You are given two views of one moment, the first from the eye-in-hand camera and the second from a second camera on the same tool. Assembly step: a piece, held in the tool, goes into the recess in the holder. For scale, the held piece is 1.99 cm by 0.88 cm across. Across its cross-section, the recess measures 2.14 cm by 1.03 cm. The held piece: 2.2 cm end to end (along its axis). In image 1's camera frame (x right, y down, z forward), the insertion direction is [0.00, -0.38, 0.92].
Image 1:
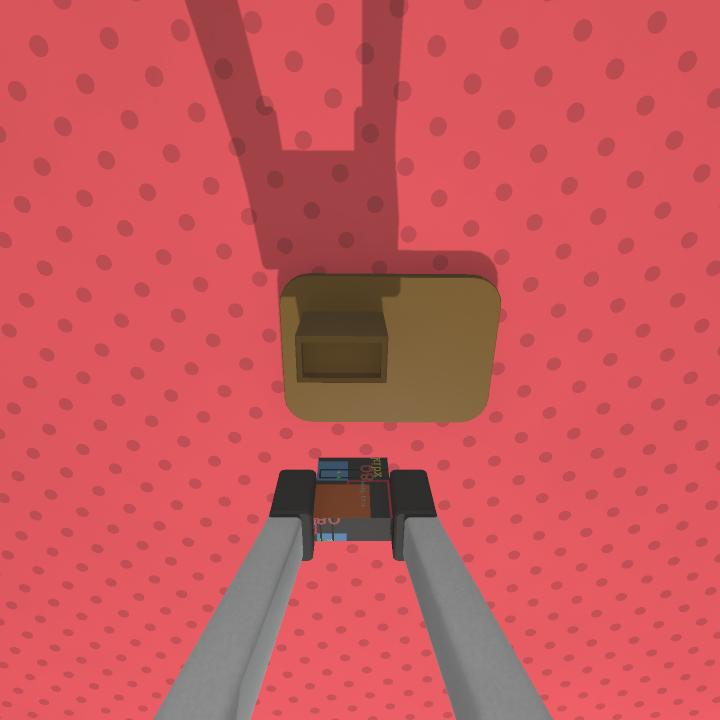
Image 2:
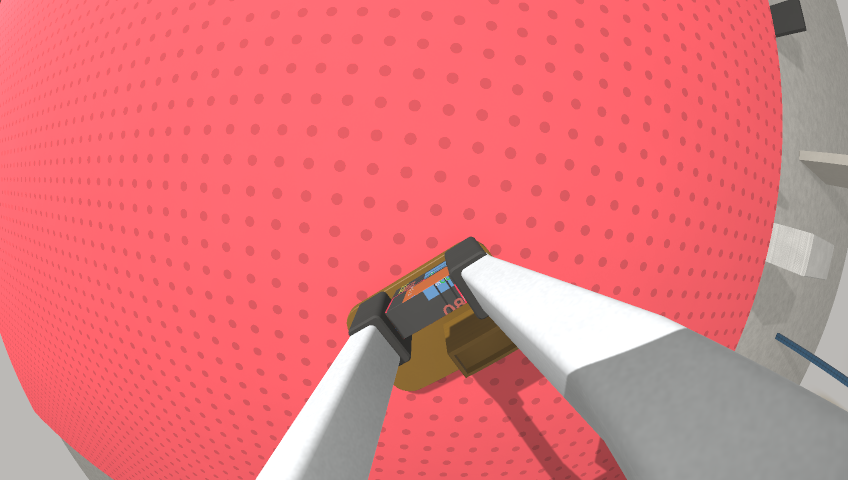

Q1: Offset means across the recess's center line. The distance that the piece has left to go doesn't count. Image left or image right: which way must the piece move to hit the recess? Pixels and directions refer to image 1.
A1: Image left

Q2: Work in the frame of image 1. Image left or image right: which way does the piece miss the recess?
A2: Image right

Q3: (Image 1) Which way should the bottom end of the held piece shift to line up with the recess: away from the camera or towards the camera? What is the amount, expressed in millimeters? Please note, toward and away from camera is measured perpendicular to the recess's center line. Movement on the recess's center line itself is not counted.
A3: Towards, 34 mm

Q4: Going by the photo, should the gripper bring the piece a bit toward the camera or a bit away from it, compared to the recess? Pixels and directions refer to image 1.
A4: A bit toward the camera, 34 mm.

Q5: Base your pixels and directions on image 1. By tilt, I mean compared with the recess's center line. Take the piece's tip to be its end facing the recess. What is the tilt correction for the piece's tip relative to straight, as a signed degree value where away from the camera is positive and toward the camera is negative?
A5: +7.2°

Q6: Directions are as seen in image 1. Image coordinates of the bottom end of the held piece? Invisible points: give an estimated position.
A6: (352, 468)

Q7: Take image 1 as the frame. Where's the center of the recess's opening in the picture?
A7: (341, 360)

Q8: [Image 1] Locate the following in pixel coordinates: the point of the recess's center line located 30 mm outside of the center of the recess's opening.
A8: (338, 416)

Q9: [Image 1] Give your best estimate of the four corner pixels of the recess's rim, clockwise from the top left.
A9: (301, 342), (381, 342), (380, 378), (302, 377)

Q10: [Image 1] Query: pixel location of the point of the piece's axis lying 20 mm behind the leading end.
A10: (353, 523)

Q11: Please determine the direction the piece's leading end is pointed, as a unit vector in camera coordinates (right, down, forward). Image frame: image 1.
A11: [0.00, -0.49, 0.87]

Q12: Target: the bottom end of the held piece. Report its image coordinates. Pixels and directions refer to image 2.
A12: (429, 285)

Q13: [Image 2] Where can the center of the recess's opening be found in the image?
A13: (486, 351)

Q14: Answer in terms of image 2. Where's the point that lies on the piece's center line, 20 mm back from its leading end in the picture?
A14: (426, 305)

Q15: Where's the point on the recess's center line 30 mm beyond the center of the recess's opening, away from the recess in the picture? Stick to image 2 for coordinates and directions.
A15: (505, 405)

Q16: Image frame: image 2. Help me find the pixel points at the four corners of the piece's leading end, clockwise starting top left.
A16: (396, 290), (448, 258), (463, 280), (411, 312)

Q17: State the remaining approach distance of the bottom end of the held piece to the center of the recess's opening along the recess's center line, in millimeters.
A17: 2 mm

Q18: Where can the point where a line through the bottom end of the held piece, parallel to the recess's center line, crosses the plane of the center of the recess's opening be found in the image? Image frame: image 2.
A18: (429, 283)

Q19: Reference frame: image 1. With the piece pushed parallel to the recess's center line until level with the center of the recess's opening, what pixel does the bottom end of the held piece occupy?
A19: (352, 464)

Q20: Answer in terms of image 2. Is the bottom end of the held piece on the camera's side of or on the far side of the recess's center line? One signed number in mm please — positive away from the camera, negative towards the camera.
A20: -31
